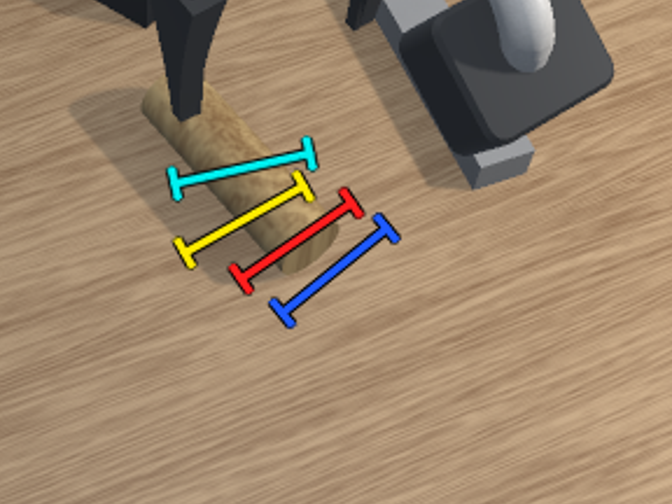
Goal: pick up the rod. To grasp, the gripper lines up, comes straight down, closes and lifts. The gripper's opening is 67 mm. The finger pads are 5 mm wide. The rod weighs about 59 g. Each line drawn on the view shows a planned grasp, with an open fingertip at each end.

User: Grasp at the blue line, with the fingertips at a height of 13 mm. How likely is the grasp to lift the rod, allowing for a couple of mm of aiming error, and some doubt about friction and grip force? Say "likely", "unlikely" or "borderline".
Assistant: unlikely
